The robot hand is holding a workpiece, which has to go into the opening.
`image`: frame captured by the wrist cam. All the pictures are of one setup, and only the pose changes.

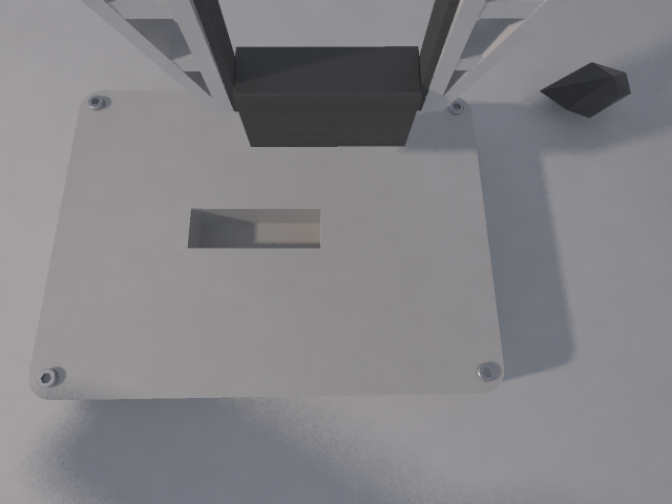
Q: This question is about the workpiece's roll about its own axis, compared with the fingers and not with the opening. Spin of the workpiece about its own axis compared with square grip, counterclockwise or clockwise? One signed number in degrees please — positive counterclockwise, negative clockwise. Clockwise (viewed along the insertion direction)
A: 0.0
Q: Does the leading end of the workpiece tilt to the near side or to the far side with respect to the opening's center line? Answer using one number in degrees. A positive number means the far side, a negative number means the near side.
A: +1.6
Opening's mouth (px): (255, 228)

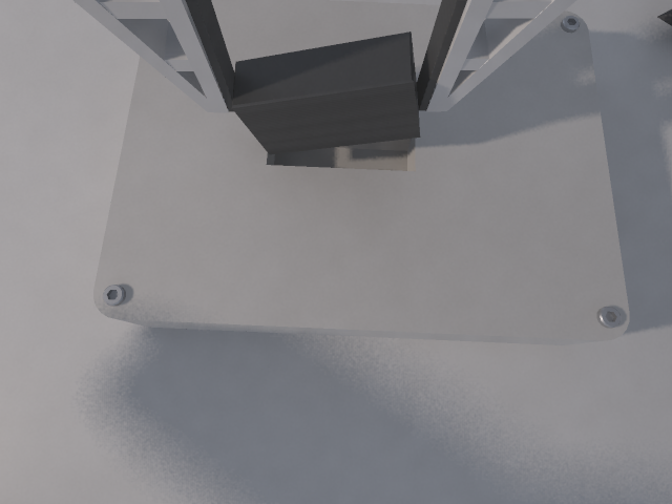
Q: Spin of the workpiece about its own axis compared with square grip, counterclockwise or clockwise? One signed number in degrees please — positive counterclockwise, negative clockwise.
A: -1.1
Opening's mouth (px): (341, 146)

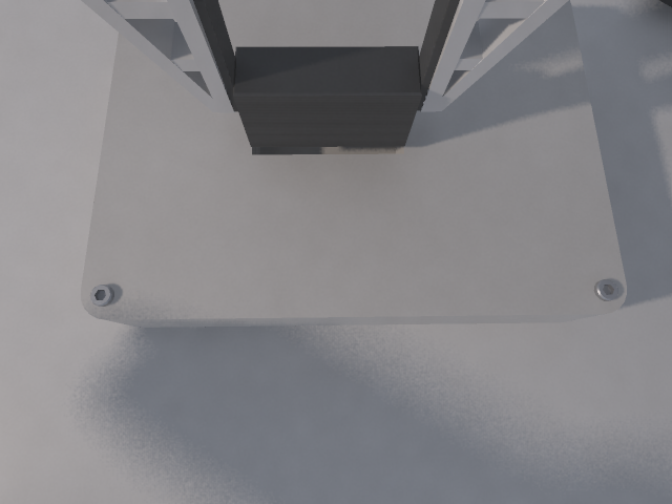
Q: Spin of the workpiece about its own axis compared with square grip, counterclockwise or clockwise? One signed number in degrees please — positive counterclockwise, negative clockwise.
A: 0.0
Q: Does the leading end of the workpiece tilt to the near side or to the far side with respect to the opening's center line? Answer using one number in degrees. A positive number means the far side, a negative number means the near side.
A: 0.0
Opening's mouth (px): (327, 132)

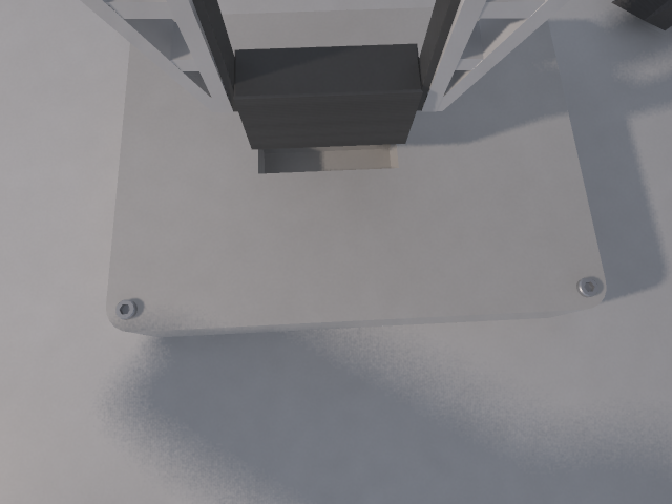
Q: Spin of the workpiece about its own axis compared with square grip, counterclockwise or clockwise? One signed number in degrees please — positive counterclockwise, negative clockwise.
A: +2.2
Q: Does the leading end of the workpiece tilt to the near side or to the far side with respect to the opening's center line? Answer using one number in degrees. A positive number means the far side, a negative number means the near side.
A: 0.0
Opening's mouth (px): (327, 150)

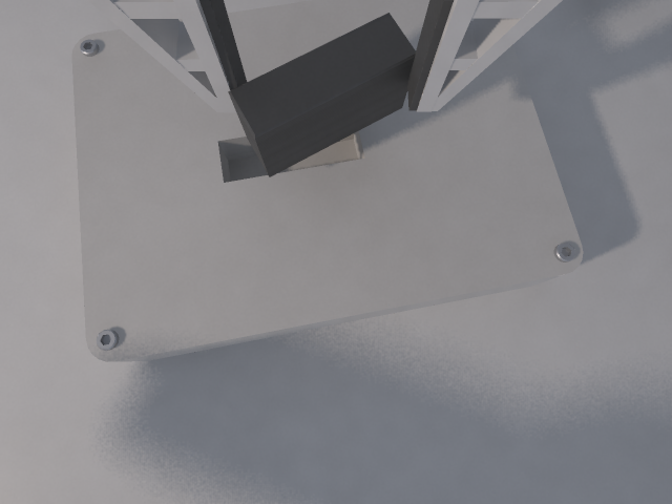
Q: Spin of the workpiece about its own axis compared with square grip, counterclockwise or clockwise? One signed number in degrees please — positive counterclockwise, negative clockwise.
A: +29.0
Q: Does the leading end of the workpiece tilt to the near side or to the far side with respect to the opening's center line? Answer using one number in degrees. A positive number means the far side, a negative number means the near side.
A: +2.0
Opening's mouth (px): (291, 149)

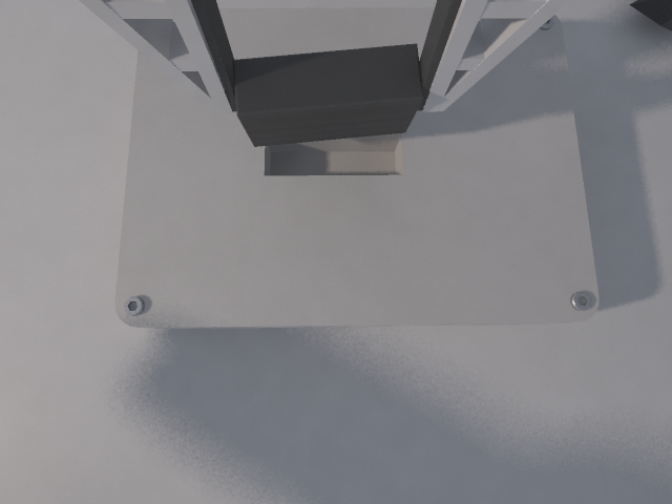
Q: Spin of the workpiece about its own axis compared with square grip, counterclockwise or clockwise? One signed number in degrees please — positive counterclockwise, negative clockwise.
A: +5.2
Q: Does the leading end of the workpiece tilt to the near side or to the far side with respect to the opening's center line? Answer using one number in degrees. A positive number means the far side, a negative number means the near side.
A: +7.4
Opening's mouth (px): (333, 154)

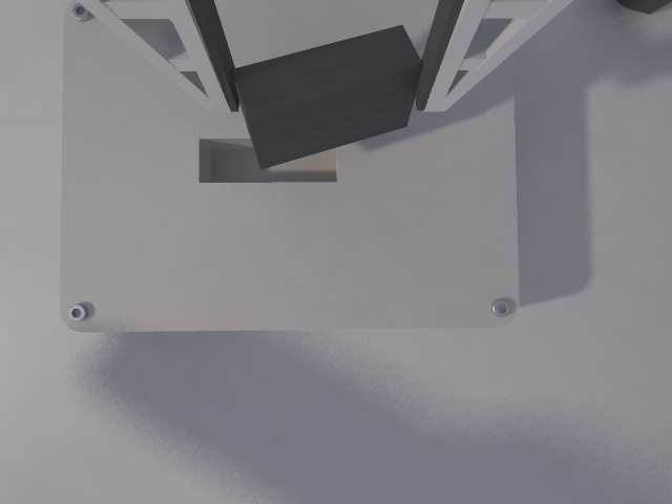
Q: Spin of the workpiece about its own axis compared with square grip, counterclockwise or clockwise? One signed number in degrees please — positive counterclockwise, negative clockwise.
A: +18.5
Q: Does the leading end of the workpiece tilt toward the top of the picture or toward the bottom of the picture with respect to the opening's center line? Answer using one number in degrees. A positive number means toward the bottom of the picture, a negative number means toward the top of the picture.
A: +18.1
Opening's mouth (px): (268, 160)

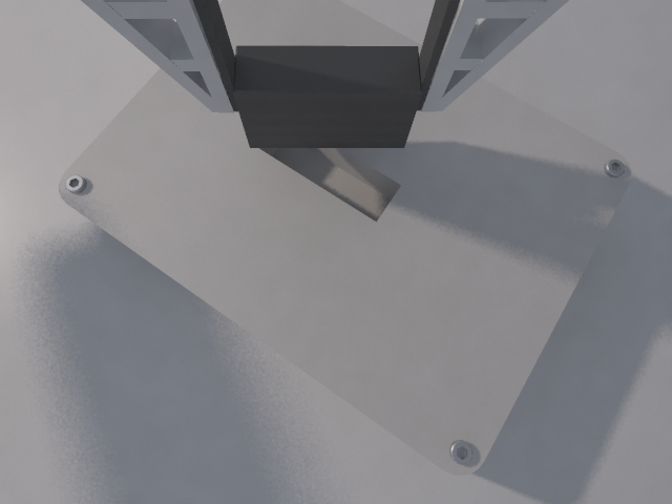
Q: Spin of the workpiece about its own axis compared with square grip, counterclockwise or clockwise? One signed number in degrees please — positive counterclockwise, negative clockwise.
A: 0.0
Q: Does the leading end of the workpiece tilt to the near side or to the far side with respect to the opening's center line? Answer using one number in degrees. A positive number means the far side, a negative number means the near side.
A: -2.4
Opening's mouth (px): (328, 165)
